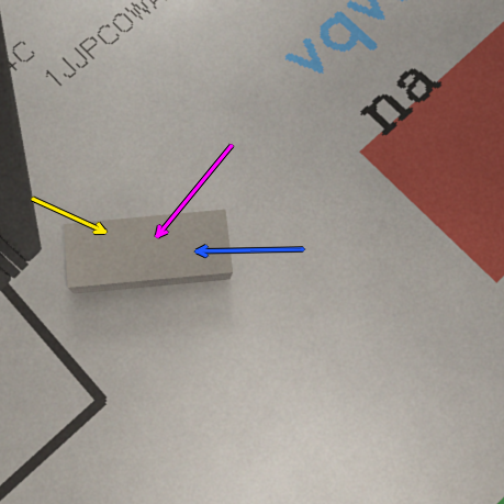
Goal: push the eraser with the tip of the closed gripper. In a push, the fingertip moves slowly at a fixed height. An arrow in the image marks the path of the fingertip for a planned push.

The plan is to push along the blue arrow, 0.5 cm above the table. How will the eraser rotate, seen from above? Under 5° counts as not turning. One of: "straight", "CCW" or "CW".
straight

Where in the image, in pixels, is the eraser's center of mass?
[148, 252]

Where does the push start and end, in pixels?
From [302, 249] to [197, 251]
